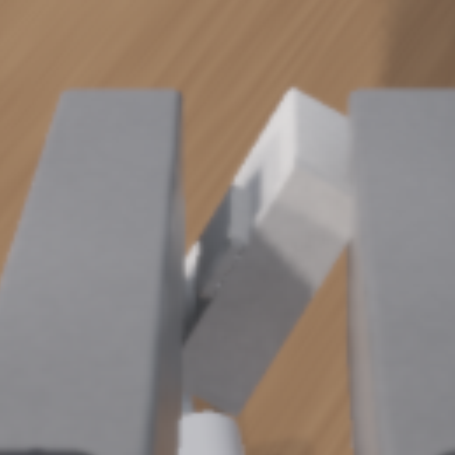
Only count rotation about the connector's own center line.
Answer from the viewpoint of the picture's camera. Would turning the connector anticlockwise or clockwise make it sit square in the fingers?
Anticlockwise
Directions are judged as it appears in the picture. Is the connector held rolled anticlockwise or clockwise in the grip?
Clockwise
